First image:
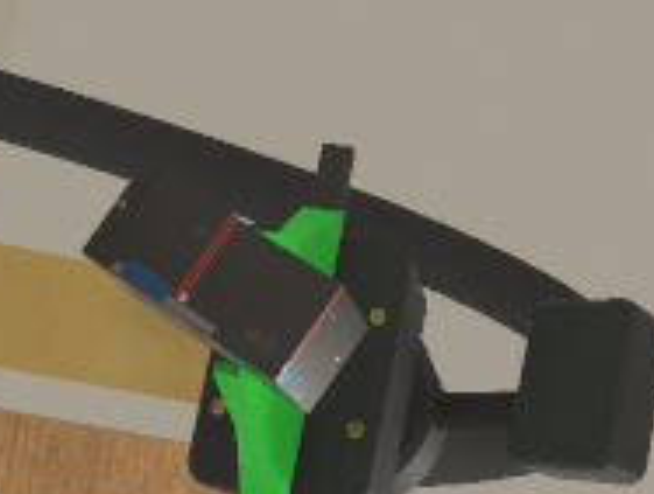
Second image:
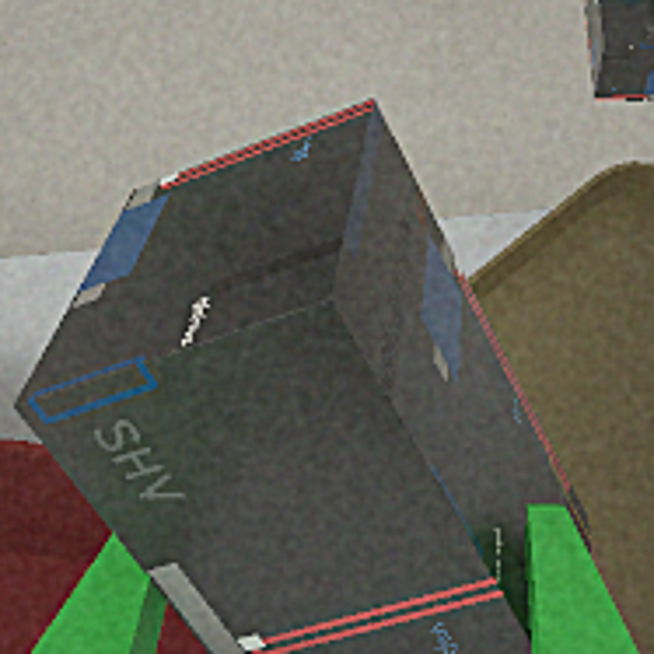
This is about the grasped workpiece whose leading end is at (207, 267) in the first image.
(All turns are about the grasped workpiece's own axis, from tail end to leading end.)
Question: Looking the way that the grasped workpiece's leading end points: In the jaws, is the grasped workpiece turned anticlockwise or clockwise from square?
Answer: Anticlockwise
